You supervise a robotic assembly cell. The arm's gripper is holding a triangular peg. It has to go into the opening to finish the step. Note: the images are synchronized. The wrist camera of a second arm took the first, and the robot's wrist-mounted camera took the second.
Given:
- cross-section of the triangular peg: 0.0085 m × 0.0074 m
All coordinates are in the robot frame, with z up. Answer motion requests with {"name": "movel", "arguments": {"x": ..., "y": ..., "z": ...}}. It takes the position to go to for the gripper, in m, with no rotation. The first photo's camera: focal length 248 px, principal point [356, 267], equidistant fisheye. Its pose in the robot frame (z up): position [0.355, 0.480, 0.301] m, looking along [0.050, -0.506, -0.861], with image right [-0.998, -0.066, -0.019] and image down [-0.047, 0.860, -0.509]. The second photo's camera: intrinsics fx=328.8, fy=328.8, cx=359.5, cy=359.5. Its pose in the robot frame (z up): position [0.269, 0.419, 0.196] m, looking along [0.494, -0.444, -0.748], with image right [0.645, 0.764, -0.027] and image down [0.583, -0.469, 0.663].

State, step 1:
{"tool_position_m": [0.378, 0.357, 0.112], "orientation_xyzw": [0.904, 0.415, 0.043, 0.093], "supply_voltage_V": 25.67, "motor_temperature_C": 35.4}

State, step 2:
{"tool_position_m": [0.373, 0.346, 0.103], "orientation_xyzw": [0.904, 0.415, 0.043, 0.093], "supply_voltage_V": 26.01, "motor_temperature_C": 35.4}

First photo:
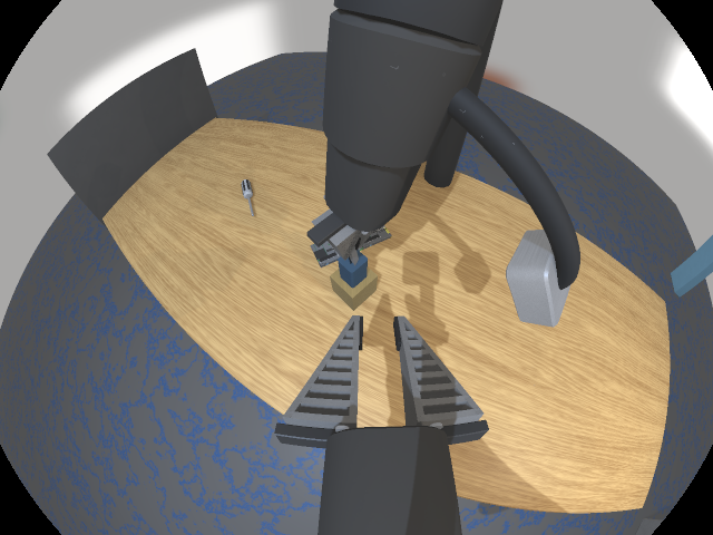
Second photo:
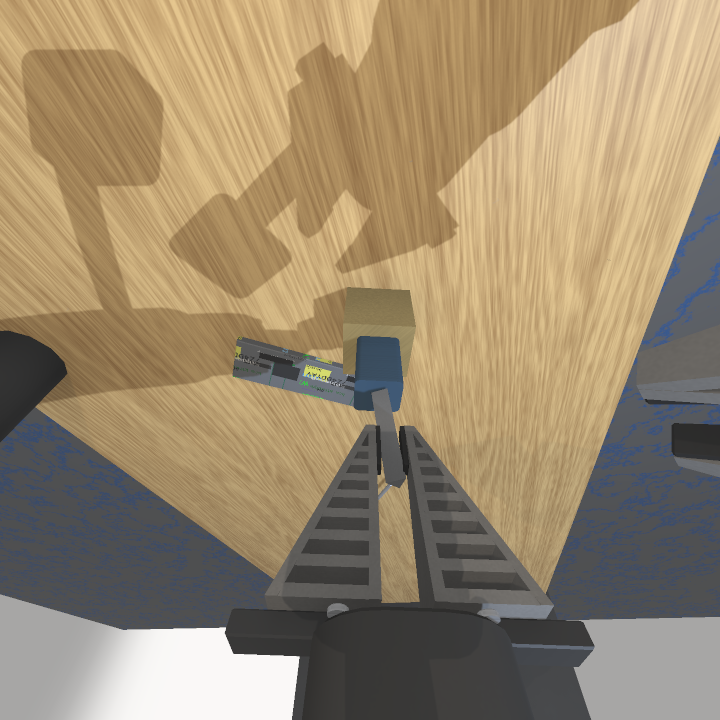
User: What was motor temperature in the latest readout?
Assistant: 35.4 C

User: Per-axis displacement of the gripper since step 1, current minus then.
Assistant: [-0.005, -0.011, -0.009]

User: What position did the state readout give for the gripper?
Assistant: [0.373, 0.346, 0.103]
